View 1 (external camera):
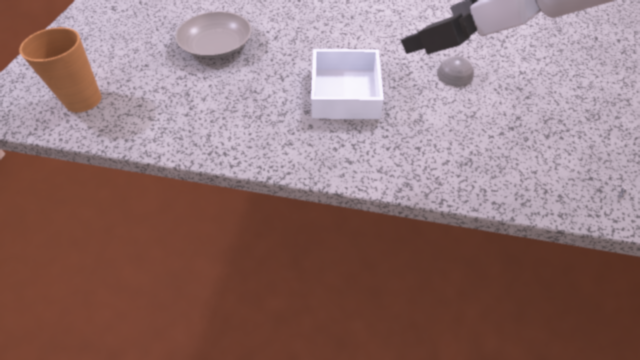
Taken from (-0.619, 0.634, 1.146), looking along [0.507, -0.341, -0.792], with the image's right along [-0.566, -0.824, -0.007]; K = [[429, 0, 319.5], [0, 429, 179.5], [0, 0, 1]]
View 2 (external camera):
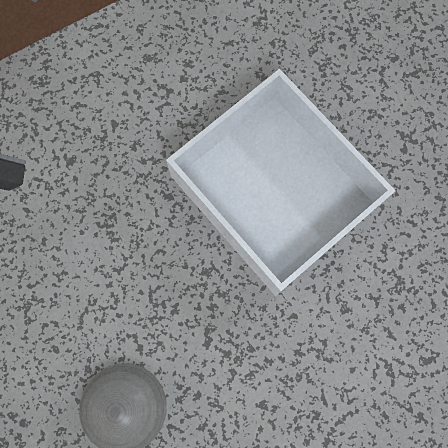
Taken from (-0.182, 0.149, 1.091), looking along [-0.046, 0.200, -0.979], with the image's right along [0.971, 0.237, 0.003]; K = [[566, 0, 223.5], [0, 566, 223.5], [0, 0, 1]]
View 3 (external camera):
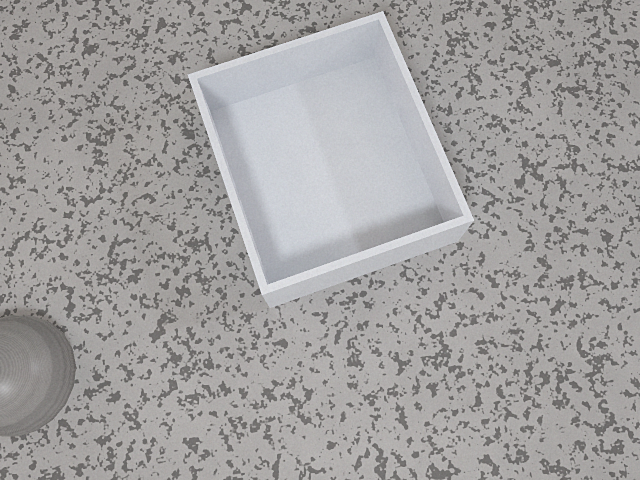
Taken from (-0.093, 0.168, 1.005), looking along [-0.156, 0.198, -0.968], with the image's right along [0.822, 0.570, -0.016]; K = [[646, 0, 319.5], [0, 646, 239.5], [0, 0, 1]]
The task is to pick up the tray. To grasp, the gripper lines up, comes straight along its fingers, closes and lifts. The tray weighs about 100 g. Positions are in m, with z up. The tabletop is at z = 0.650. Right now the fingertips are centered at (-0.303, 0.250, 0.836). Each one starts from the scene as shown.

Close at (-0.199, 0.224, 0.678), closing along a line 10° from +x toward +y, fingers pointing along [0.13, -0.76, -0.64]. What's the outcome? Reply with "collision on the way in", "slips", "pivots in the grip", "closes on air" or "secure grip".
secure grip

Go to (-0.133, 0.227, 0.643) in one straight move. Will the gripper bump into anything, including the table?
Yes.

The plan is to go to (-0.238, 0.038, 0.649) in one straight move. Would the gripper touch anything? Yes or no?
Yes

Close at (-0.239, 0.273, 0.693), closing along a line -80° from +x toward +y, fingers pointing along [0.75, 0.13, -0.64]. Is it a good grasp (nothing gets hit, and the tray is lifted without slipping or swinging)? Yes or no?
No

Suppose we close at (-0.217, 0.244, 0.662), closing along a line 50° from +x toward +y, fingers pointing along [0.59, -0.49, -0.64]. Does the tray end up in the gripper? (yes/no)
no

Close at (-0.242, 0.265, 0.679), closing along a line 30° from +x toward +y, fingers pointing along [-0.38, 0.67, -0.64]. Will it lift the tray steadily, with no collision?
Yes.

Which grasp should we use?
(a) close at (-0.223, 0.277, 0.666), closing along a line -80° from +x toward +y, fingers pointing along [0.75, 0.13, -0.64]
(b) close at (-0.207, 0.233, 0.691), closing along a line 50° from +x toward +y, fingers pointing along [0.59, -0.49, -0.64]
(b)

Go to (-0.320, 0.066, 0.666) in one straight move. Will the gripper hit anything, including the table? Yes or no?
No

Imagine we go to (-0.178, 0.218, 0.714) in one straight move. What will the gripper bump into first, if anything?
Nothing

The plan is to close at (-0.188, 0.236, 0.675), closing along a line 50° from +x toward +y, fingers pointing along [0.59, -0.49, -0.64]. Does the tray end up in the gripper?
Yes
